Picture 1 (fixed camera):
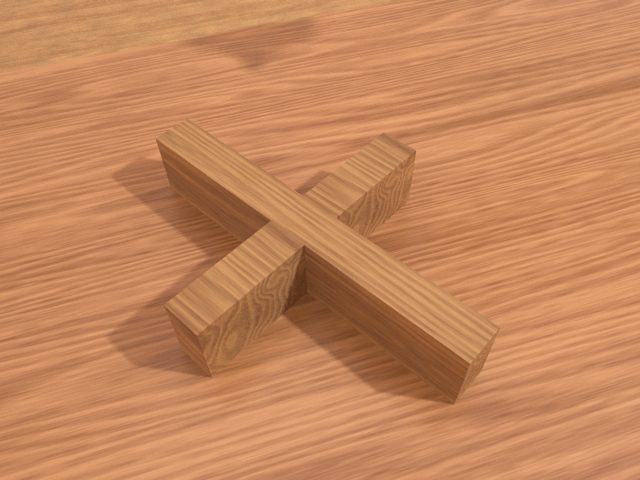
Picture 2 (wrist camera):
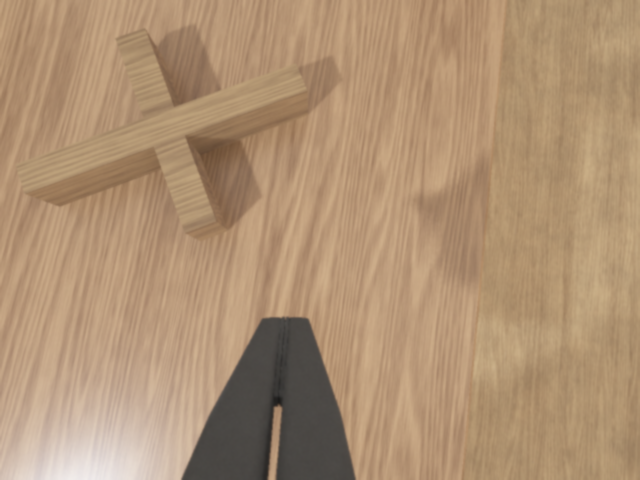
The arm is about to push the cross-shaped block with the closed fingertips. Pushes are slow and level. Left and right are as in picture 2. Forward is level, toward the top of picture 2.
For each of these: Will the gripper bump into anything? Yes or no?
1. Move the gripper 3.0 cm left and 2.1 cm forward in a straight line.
No
